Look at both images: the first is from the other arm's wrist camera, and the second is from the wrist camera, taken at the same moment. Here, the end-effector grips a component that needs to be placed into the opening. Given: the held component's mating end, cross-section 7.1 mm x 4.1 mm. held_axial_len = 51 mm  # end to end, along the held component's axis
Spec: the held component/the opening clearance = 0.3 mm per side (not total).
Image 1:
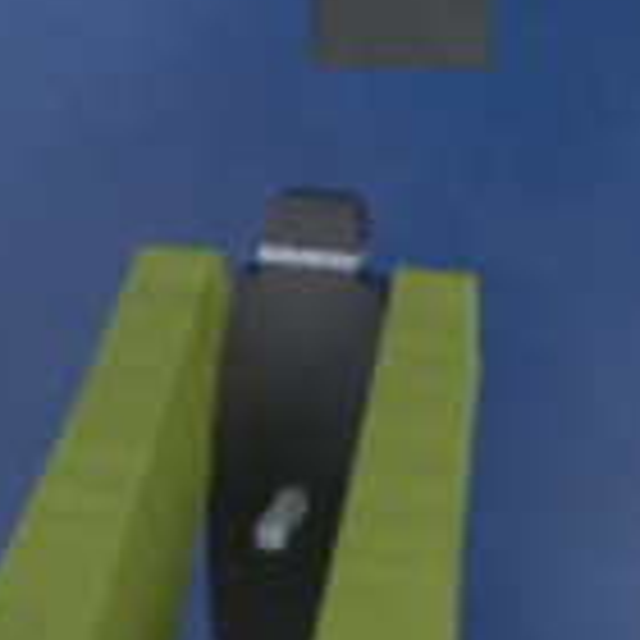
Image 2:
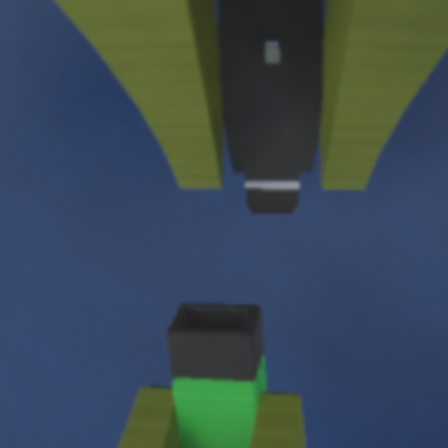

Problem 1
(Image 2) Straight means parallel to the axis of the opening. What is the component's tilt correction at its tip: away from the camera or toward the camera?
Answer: The tip needs 5° away from the camera.
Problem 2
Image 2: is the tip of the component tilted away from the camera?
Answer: no
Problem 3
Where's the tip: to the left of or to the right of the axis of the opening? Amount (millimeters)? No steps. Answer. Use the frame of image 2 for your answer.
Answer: 8.6 mm right
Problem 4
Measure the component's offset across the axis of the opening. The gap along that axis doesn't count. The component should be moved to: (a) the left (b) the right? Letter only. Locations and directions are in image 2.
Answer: a
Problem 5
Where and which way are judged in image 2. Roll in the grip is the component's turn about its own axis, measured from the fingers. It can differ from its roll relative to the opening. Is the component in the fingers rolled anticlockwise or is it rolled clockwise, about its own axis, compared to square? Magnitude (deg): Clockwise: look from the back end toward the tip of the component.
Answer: 1° anticlockwise
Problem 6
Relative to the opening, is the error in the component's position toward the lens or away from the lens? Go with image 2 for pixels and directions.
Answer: Away from the lens
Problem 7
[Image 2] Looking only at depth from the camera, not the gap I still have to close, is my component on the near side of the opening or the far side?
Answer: It's on the far side.
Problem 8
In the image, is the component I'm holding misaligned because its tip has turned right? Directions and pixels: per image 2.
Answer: No
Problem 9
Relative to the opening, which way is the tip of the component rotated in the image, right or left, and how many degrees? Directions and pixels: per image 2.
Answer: Left, 4 degrees
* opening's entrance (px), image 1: (401, 68)
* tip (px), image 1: (317, 194)
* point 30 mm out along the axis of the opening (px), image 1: (394, 532)
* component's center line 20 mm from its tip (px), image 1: (303, 460)
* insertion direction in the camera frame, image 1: [0.00, -1.00, -0.08]
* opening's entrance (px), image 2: (214, 317)
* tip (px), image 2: (271, 211)
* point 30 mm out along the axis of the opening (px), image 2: (191, 88)
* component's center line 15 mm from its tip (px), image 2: (271, 101)
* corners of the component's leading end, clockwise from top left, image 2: (252, 207), (290, 207), (291, 214), (252, 214)
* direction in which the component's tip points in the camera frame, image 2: [0.05, 0.91, 0.42]
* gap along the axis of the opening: 8.9 mm
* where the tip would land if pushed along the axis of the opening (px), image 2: (275, 269)
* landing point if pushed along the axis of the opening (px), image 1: (317, 69)
